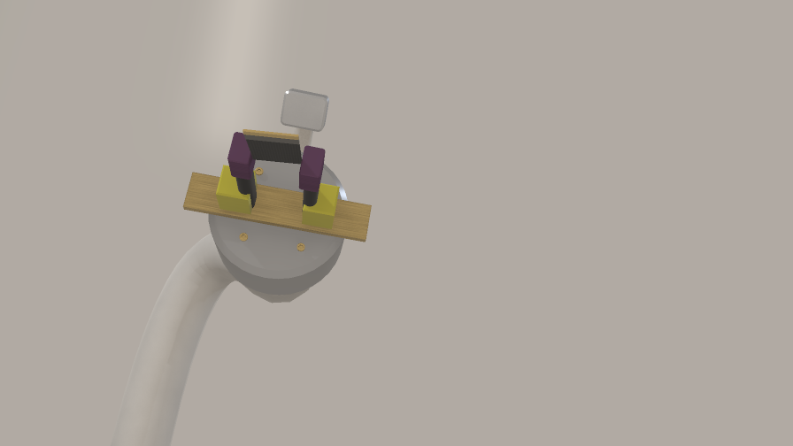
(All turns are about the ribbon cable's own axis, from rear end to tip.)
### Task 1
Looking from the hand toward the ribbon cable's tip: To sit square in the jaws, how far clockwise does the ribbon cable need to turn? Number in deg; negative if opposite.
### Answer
-4.8
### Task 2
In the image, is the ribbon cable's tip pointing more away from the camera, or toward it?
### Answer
Toward
